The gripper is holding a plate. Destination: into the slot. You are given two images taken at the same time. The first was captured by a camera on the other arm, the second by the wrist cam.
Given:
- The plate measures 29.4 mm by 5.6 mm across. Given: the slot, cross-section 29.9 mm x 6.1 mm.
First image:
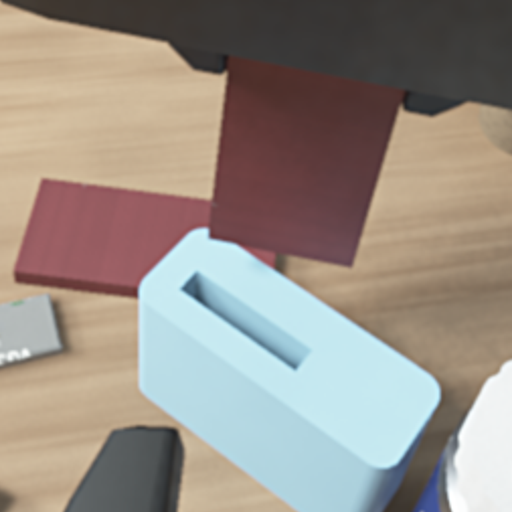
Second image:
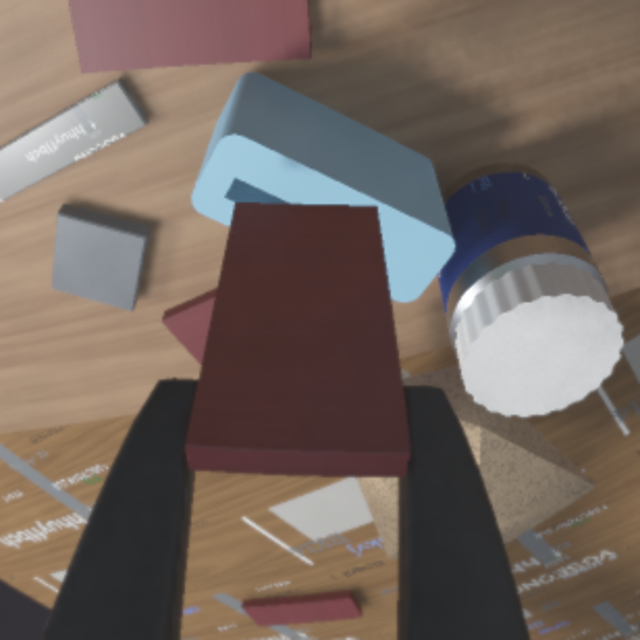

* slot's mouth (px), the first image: (244, 319)
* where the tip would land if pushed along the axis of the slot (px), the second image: (307, 179)
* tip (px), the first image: (281, 243)
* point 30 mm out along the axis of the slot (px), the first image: (257, 234)
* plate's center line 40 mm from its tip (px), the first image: (309, 108)
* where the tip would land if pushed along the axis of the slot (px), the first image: (274, 284)
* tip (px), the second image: (305, 214)
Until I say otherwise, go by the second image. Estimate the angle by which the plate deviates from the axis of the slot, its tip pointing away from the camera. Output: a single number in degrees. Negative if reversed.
1
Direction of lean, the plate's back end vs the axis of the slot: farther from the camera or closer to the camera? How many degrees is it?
closer, 1 degree
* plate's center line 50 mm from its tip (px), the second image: (300, 390)
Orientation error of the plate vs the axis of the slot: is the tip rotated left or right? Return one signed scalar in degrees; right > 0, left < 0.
-1
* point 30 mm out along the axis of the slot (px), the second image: (279, 295)
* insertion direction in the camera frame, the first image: [-0.10, 0.68, 0.73]
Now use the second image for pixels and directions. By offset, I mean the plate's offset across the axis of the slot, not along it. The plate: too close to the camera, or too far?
Too close
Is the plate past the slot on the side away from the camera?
No
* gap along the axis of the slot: 15.2 mm
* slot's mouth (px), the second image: (287, 214)
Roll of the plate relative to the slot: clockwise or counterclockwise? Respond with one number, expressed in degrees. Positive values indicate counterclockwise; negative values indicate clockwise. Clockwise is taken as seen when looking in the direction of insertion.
27
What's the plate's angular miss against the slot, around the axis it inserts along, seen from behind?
27 degrees counterclockwise
